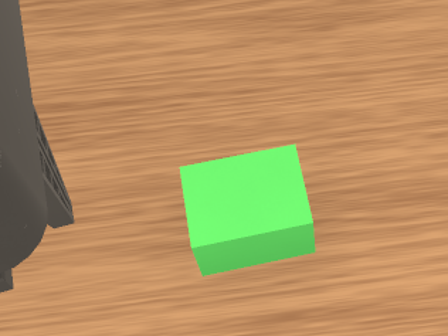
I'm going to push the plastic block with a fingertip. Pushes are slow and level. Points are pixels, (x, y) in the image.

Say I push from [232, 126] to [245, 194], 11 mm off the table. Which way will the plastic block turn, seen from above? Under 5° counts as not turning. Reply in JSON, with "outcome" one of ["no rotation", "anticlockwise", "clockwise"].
{"outcome": "no rotation"}

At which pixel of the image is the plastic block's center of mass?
[248, 210]

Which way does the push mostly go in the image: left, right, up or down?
down
